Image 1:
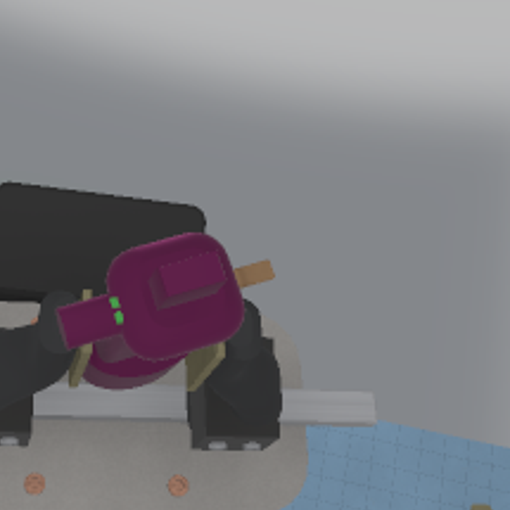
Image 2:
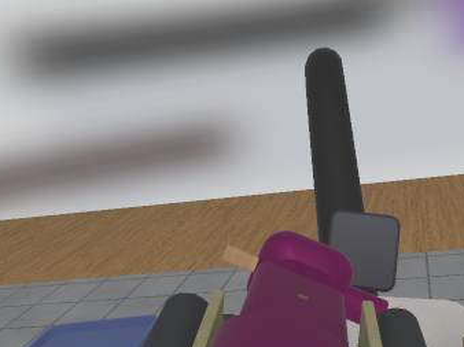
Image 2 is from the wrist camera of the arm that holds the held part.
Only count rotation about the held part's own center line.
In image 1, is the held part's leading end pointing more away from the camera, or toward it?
toward
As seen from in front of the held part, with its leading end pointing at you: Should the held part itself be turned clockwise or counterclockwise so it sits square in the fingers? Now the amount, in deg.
18° clockwise
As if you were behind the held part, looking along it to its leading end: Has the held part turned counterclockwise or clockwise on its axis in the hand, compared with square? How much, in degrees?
18° clockwise
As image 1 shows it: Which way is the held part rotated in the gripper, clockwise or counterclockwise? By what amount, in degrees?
18° counterclockwise
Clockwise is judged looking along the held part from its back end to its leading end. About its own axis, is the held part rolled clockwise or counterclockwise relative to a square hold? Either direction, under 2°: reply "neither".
clockwise
